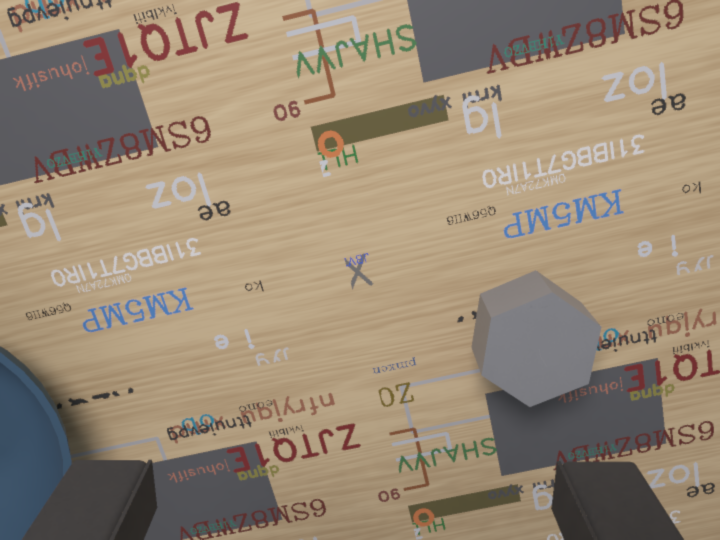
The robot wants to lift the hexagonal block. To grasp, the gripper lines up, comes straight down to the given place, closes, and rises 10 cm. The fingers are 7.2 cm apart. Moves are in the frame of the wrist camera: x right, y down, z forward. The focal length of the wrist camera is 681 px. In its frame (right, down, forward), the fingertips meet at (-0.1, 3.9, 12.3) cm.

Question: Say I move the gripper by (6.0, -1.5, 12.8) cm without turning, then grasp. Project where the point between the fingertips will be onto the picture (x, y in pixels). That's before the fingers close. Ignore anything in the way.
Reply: (520, 334)

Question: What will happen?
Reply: It's held firmly, and lifts cleanly.

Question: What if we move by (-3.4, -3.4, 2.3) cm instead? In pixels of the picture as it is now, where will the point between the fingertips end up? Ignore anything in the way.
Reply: (194, 290)

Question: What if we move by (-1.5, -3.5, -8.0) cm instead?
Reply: (105, 335)

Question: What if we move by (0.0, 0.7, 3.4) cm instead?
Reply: (357, 469)
